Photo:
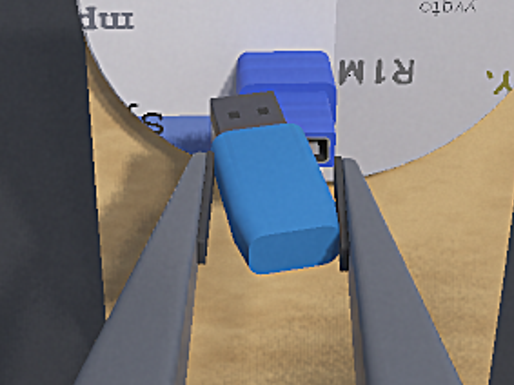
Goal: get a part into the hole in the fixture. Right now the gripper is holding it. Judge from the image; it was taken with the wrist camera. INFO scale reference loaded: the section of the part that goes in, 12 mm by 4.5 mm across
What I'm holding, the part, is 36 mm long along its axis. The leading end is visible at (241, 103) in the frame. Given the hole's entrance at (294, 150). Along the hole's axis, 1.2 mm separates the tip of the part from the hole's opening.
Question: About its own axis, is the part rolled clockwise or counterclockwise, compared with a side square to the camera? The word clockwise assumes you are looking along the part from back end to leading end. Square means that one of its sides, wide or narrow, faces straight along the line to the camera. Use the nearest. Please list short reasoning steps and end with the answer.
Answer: Across its leading end, its midline runs from (209, 107) to (273, 99)
Square to the camera, that would run from (210, 115) to (272, 92)
So it's rolled about 16° clockwise
So: Clockwise

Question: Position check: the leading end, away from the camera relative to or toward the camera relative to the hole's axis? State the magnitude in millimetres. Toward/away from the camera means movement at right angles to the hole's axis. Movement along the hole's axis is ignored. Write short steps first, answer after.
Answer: Leading end at (241, 103), hole at (294, 150)
Gap along the axis ≈ 1.2 mm
Pushed straight in, it lands at (241, 99)
Its miss has a component of 55.9 px toward the camera
Scale that way ≈ 4.38 px/mm
Offset = 55.9 / 4.38 = 12.8 mm
So: Toward, 12.8 mm

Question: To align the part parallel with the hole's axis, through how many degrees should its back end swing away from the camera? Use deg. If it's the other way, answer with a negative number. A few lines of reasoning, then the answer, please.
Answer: If it were straight, the part would be seen about 36° from end-on
It's seen about 39° from end-on
Its back end leans 39 - 36 = 3° away from the camera, so its leading end points toward the camera
So: -3

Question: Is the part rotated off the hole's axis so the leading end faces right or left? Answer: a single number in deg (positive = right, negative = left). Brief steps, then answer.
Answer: Leading end at (241, 103)
30 mm back along its center line: (284, 222)
If it were straight, that would be at (250, 222)
The difference has a component of 34.3 px right
At about 6.49 px/mm, that's 34.3 / 6.49 = 5.3 mm
Its back end leans asin(5.3 / 30) = 10° that way, so its leading end points left
So: -10
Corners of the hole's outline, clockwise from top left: (260, 139), (328, 138), (327, 161), (260, 162)
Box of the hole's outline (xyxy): [260, 138, 328, 162]
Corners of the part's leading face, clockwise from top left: (209, 97), (273, 89), (272, 109), (209, 117)
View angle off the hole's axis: 39°
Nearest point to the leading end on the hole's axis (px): (294, 154)
